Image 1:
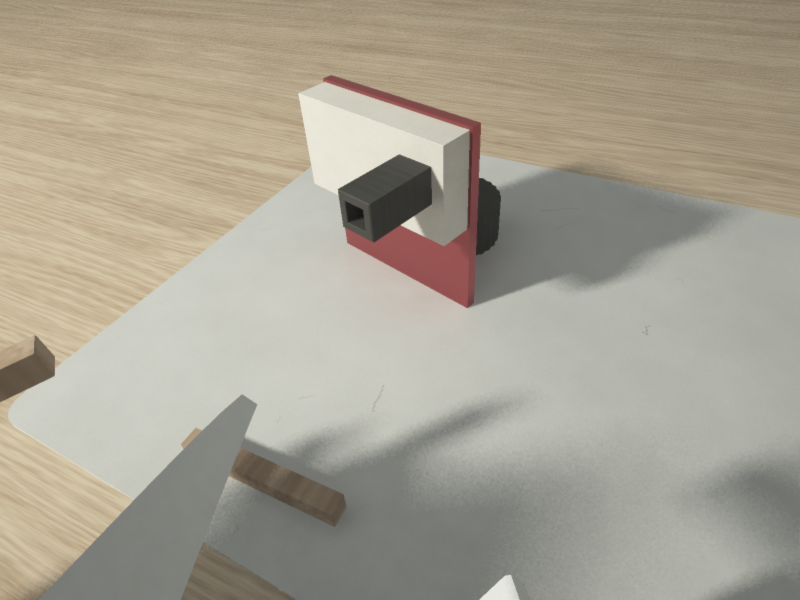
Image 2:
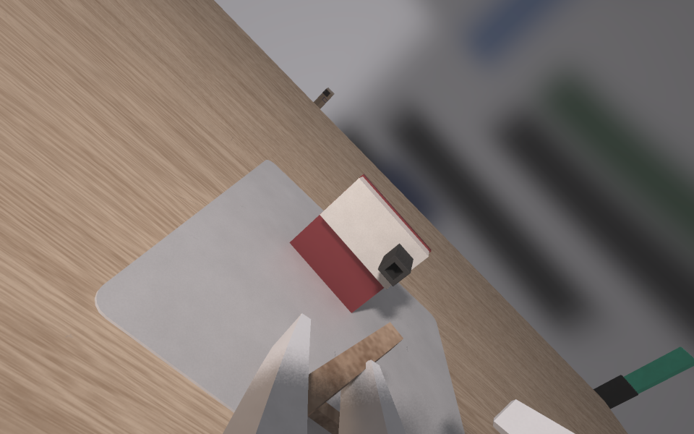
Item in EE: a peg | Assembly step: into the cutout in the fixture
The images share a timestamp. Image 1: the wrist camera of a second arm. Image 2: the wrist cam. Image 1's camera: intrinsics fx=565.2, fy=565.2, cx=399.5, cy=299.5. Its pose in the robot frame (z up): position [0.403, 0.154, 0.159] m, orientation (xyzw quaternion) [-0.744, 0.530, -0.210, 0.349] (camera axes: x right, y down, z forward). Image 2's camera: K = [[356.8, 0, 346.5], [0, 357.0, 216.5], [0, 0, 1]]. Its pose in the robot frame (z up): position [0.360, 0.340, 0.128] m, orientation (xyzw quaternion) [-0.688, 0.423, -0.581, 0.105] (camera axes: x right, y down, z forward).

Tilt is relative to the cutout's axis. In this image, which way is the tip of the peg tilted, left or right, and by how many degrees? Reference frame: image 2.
Right, 20 degrees
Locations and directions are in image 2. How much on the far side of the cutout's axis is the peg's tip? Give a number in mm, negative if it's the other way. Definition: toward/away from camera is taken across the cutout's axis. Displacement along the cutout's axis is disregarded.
-10
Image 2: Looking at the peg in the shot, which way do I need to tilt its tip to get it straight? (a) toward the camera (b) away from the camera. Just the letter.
a
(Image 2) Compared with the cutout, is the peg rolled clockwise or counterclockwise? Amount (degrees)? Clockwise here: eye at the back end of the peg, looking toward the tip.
7° counterclockwise
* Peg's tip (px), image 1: (46, 354)
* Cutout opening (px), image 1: (355, 216)
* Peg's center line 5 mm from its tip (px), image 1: (22, 366)
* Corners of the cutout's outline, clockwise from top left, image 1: (344, 201), (362, 209), (365, 231), (347, 222)
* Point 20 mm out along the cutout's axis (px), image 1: (305, 246)
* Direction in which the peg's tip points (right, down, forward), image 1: [0.86, -0.45, 0.23]
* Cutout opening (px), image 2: (393, 271)
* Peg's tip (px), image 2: (390, 335)
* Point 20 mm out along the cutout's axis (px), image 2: (389, 283)
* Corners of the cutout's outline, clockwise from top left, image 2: (384, 270), (394, 262), (403, 272), (393, 280)
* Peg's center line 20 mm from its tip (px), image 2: (363, 355)
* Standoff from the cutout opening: 90 mm
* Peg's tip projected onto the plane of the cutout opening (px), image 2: (409, 259)
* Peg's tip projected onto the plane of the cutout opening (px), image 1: (350, 182)
